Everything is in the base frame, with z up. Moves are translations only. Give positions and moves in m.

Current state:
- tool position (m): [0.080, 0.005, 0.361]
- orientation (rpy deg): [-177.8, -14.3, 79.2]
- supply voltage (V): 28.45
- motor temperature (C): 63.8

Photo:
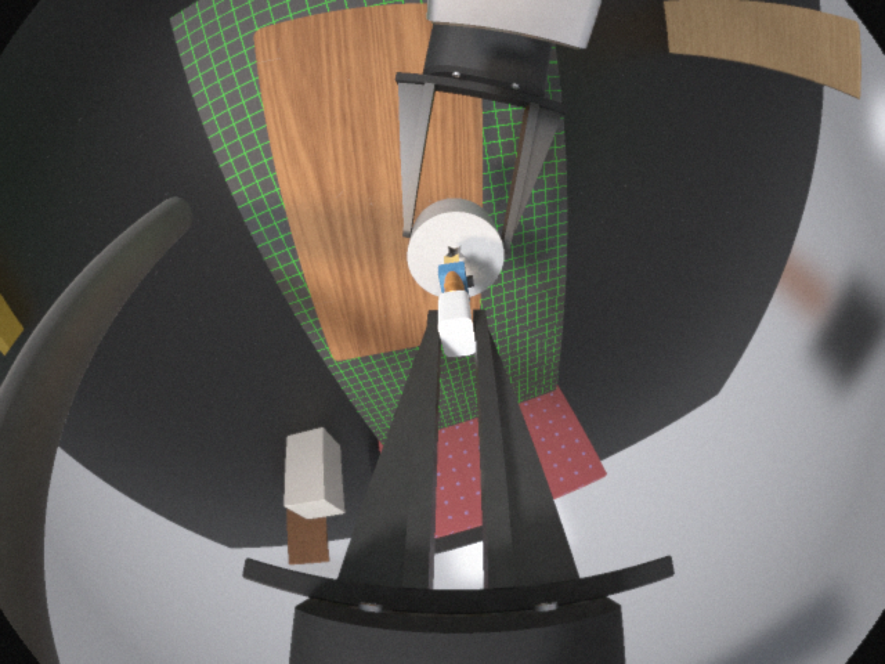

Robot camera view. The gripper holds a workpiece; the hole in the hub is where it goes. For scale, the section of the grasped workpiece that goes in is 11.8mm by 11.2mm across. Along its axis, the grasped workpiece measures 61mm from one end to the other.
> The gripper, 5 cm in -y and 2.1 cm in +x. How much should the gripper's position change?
[0.021, -0.050, 0.000]
